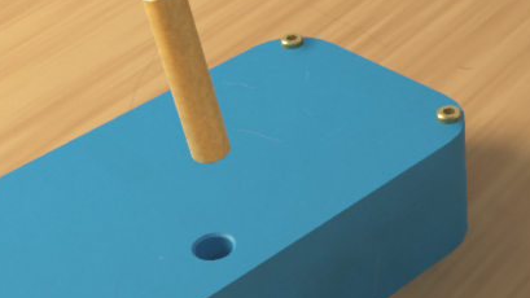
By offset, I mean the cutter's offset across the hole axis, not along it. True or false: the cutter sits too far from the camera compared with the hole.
False

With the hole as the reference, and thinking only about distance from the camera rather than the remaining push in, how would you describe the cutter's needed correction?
Further from the camera

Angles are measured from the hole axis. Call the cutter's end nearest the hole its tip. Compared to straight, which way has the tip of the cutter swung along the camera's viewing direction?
Toward the camera

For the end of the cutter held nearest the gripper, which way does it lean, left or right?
left

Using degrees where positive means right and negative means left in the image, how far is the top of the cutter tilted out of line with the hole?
-5°

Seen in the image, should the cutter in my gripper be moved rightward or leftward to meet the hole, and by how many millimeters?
Leftward, 3 mm

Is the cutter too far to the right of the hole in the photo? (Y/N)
Y
